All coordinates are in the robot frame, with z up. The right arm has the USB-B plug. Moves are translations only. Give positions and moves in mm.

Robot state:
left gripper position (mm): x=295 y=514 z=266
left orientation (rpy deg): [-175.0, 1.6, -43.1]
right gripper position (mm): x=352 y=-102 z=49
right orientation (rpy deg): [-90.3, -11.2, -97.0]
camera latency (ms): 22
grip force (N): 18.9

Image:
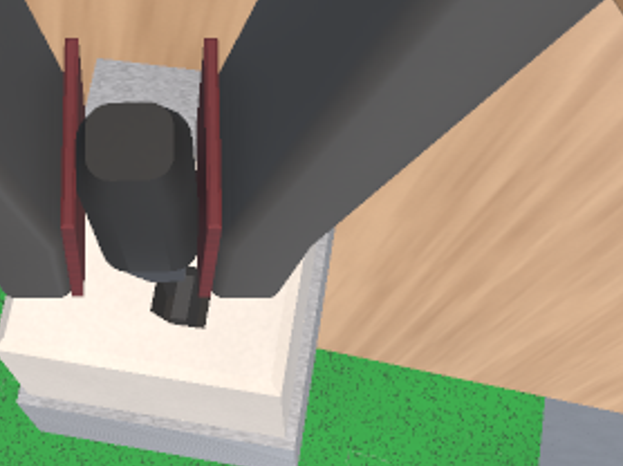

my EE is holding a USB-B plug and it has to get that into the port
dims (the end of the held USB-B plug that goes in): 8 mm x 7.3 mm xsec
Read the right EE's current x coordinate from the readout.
352

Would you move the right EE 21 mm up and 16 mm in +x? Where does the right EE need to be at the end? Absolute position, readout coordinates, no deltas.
x=368 y=-102 z=70

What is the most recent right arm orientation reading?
[-90.3, -11.2, -97.0]
